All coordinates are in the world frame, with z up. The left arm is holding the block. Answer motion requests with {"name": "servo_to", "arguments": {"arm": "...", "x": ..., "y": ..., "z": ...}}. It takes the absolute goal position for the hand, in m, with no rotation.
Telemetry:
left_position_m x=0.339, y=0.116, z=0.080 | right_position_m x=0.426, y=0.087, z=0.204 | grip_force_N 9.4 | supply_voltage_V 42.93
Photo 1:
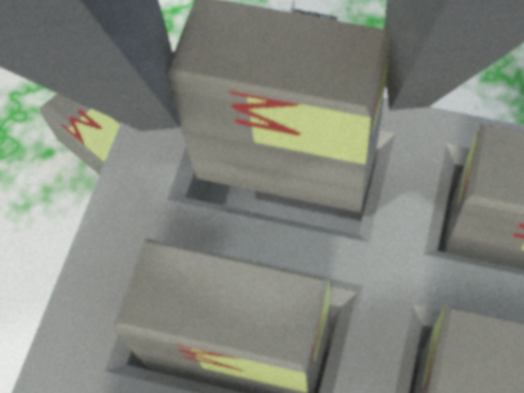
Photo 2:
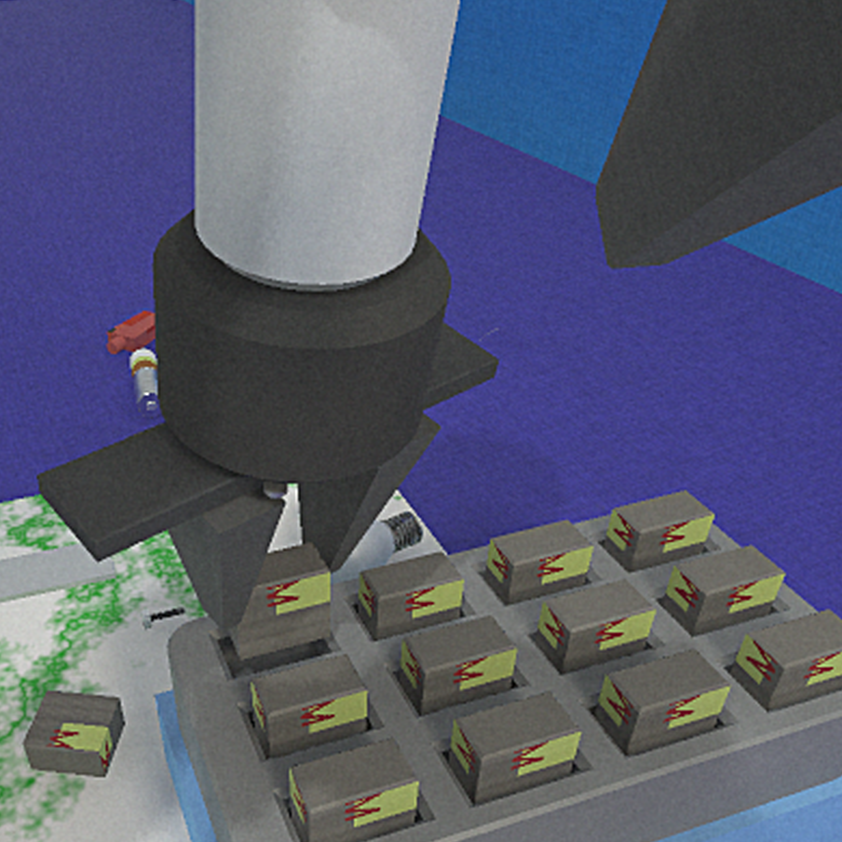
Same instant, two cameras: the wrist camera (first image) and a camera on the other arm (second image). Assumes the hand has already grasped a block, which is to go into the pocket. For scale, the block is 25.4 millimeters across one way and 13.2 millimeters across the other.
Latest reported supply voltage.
42.93 V
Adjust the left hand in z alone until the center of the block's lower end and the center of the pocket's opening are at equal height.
{"name": "servo_to", "arguments": {"arm": "left", "x": 0.339, "y": 0.116, "z": 0.077}}
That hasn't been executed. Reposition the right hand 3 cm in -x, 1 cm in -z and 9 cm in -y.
{"name": "servo_to", "arguments": {"arm": "right", "x": 0.396, "y": -0.003, "z": 0.194}}
